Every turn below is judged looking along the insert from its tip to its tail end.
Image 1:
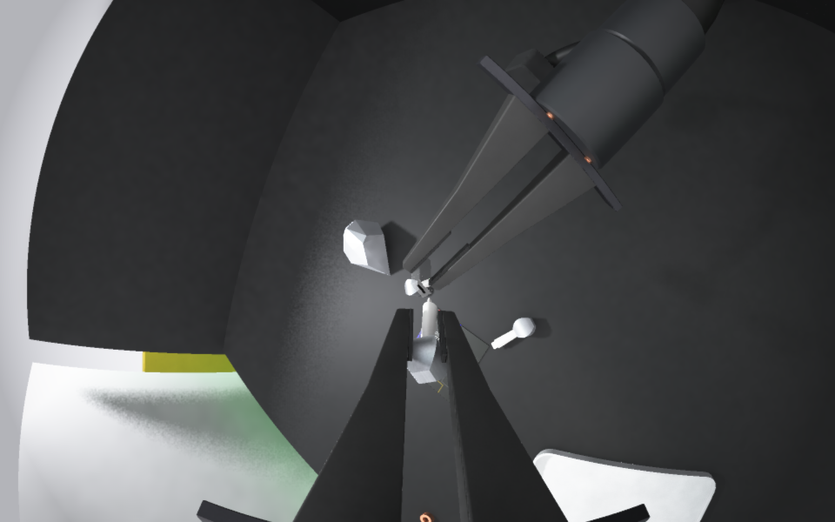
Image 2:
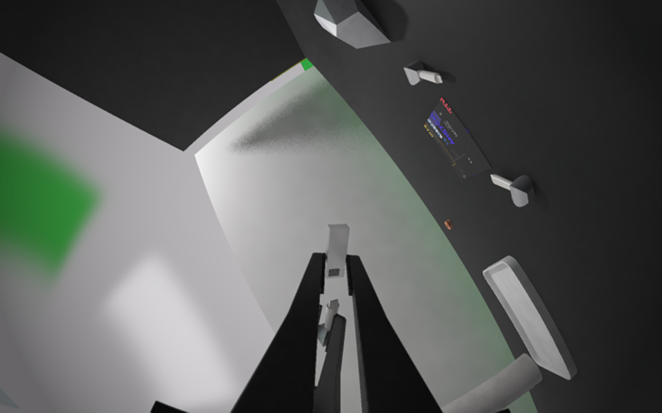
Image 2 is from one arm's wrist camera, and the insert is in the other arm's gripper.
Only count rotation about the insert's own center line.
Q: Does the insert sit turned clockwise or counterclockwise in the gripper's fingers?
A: clockwise
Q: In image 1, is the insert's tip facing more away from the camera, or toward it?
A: away
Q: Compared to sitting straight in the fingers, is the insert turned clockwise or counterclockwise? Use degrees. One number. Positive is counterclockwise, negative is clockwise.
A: -26
